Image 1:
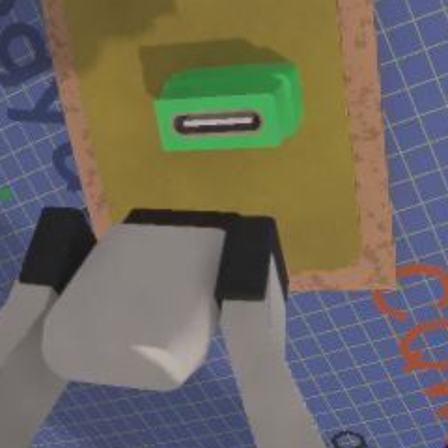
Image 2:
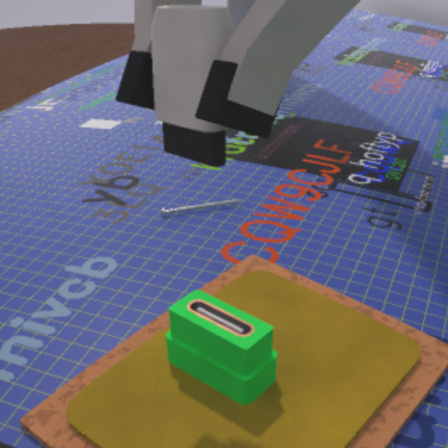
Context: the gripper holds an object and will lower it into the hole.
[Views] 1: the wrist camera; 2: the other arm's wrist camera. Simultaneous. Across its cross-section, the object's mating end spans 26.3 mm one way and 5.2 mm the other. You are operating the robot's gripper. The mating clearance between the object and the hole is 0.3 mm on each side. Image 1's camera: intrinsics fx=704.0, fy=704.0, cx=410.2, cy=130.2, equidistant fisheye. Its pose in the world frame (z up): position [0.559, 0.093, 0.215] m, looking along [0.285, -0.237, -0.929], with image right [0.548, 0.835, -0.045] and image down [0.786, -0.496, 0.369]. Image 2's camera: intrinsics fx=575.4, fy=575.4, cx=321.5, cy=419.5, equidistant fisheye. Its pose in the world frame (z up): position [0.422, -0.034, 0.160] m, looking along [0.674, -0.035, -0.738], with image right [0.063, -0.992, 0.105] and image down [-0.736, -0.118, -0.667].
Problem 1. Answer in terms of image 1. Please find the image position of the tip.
(186, 220)
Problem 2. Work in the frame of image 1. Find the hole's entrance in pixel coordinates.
(216, 123)
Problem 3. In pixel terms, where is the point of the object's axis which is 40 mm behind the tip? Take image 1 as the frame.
(125, 335)
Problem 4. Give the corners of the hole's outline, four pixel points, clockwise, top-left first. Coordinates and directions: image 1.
(172, 116), (258, 111), (261, 130), (175, 134)
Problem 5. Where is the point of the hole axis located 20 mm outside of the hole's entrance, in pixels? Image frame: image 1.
(194, 150)
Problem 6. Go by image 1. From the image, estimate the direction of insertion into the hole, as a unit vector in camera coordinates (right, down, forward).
[0.05, -0.37, 0.93]
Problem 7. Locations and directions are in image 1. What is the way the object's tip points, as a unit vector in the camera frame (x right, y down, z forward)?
[-0.01, -0.38, 0.93]
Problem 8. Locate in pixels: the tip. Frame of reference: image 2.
(193, 157)
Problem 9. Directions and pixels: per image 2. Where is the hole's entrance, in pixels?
(219, 317)
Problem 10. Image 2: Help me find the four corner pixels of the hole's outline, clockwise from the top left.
(187, 307), (197, 299), (254, 328), (243, 336)
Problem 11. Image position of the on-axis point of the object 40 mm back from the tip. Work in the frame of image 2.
(190, 31)
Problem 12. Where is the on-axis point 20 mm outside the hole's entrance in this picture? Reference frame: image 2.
(219, 270)
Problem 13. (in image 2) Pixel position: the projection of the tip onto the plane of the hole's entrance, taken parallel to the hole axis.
(197, 305)
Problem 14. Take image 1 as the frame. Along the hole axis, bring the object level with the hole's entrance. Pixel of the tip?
(252, 122)
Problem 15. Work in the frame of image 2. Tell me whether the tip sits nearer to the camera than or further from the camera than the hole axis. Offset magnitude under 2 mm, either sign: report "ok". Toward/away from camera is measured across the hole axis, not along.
Further
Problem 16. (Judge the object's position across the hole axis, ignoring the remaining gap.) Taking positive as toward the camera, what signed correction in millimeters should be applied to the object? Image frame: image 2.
+7.8 mm
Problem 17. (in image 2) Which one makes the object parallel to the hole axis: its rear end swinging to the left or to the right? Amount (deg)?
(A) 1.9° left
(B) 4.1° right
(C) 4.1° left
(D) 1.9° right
D
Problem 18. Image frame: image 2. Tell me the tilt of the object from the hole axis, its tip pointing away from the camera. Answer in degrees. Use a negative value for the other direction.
-2.6
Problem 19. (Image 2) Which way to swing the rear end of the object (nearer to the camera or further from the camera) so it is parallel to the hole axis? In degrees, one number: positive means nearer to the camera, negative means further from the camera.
+2.6
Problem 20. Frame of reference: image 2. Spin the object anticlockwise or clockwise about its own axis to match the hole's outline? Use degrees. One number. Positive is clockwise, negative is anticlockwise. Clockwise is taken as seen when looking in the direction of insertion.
-5.1
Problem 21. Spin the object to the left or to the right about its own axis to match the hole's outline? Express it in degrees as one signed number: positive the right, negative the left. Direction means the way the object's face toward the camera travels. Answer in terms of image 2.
+5.1
